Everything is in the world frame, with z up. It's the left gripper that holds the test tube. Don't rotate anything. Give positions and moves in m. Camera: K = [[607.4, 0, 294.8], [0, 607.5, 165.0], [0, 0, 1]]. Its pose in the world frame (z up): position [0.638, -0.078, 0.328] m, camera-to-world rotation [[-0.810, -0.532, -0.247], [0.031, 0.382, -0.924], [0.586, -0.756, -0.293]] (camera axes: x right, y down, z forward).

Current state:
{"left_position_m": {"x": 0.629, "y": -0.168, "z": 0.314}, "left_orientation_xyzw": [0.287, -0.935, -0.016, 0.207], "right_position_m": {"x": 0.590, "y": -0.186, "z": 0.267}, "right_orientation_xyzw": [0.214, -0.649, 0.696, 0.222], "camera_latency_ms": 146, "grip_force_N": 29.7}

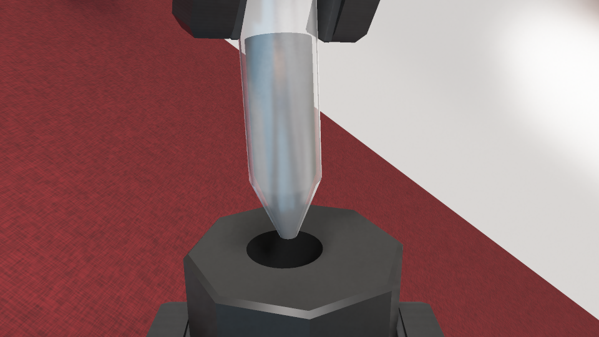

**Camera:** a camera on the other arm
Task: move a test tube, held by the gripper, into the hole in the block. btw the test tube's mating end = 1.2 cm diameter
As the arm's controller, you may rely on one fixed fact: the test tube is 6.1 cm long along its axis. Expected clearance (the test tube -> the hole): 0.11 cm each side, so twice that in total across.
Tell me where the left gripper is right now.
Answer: {"x": 0.629, "y": -0.168, "z": 0.314}
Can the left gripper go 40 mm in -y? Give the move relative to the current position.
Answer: {"x": 0.000, "y": -0.040, "z": 0.000}
